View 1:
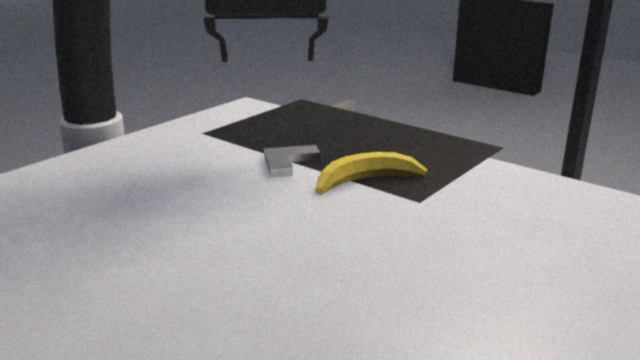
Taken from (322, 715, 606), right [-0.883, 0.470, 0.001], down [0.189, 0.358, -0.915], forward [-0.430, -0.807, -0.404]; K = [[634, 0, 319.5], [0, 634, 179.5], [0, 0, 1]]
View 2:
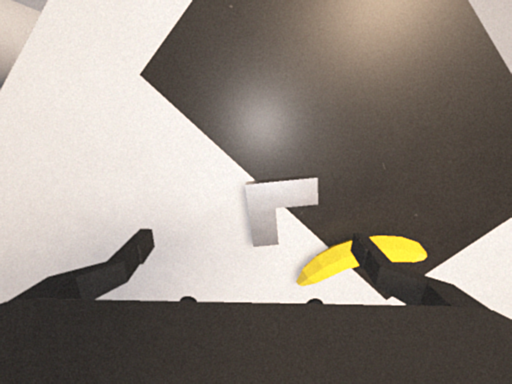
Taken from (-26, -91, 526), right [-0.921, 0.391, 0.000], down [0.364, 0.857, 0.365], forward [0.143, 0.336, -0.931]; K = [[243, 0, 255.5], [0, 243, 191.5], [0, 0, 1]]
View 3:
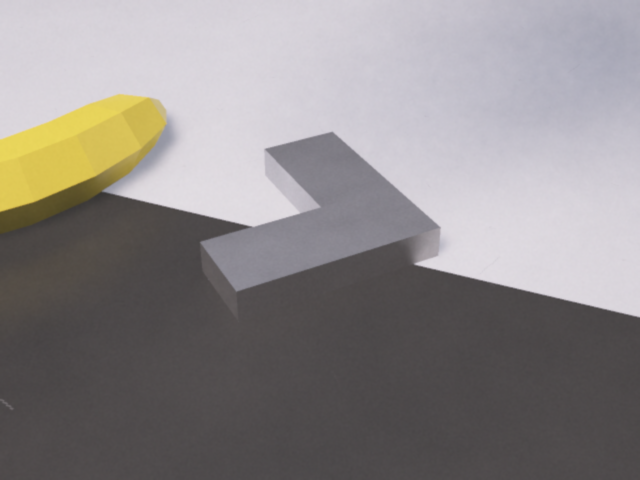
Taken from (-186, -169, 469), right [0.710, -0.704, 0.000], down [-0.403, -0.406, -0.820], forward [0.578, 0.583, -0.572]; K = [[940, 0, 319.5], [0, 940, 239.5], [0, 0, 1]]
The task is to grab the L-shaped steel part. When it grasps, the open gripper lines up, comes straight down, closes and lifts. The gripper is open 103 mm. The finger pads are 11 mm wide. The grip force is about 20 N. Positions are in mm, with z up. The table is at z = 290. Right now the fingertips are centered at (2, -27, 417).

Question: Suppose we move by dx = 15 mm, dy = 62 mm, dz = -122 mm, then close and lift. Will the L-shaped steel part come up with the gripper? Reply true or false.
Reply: true

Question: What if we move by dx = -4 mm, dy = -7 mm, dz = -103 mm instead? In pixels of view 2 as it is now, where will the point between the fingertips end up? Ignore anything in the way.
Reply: (254, 169)

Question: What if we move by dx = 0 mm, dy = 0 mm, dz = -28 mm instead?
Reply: (253, 215)

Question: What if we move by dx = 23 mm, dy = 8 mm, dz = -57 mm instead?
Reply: (230, 217)

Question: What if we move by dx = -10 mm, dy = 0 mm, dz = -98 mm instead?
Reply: (265, 175)

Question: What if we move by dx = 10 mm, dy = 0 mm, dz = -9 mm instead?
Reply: (236, 237)

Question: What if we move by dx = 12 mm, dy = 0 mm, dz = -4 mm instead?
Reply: (233, 242)

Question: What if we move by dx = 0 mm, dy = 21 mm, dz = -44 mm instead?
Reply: (265, 229)

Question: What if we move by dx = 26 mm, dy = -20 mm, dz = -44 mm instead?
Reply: (206, 194)
